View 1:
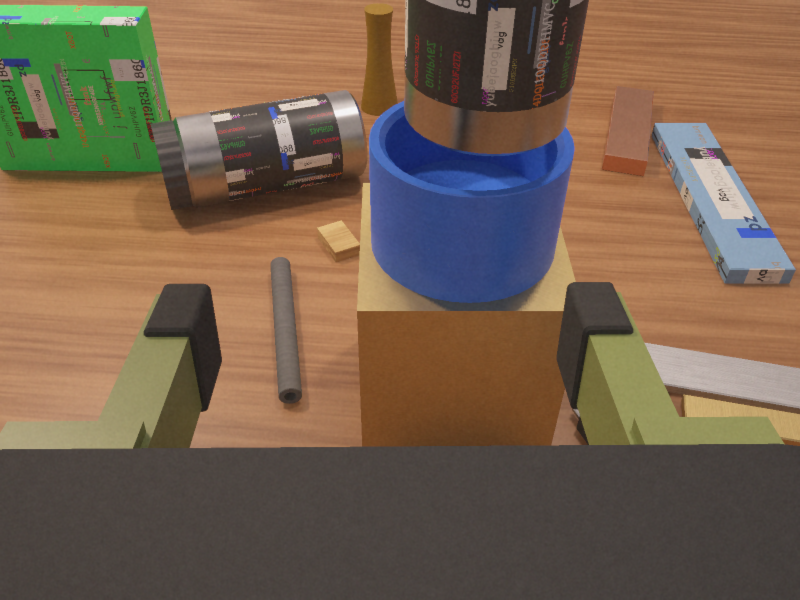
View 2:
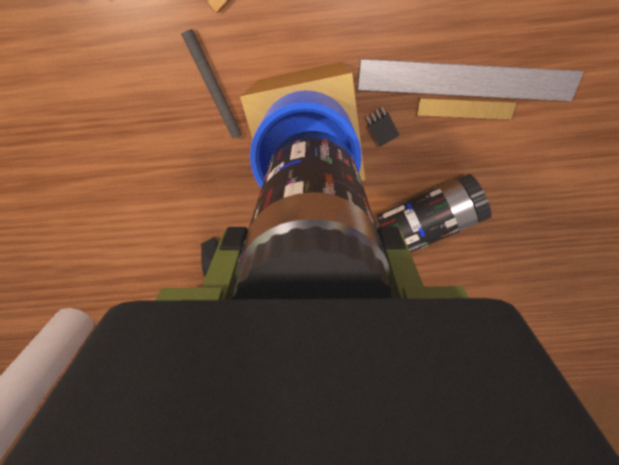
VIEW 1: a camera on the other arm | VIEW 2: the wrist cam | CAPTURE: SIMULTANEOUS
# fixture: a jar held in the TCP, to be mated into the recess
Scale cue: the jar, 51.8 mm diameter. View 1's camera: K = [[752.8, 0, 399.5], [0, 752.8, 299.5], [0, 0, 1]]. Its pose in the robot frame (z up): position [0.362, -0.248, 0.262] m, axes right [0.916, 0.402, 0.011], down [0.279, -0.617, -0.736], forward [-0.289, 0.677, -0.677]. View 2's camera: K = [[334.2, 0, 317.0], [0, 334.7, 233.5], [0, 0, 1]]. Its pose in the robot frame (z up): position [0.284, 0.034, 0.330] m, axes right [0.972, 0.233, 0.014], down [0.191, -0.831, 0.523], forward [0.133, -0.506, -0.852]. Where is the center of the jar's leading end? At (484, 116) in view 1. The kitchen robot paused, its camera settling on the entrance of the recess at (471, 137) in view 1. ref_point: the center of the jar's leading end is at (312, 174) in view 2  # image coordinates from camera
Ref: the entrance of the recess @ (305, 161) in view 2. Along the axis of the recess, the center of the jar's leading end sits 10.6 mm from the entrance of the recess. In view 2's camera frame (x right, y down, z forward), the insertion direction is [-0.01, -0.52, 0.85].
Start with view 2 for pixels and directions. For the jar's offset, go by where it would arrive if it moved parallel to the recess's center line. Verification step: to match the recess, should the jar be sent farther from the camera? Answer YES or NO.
NO
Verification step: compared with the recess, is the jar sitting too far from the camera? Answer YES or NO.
YES
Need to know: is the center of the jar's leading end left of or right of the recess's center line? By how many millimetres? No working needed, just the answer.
4.1 mm right
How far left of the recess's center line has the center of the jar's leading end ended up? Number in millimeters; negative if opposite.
-4.1
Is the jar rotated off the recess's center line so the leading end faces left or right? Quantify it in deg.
0°
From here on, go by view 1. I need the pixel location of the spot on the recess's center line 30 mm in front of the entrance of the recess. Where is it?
(478, 51)
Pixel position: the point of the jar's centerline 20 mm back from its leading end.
(490, 56)
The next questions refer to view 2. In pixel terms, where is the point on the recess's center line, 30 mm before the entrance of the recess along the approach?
(305, 180)
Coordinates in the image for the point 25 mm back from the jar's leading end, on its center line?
(312, 191)
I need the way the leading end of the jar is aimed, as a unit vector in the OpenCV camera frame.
[-0.01, -0.52, 0.85]
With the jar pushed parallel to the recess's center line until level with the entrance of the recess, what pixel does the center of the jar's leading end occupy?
(312, 167)
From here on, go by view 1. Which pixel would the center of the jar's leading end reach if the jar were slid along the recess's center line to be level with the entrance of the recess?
(482, 145)
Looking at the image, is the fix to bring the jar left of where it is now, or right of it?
The fix is to bring it left.
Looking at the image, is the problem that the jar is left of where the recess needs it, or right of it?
It's right of it.
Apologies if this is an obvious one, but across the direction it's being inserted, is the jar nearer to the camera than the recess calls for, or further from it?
nearer
